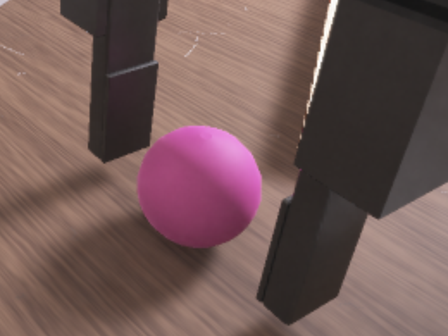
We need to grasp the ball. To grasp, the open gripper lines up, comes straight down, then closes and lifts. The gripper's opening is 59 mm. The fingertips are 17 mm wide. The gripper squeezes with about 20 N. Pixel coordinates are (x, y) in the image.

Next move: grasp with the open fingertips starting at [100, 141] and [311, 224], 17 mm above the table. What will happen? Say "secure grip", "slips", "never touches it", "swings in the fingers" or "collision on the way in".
secure grip
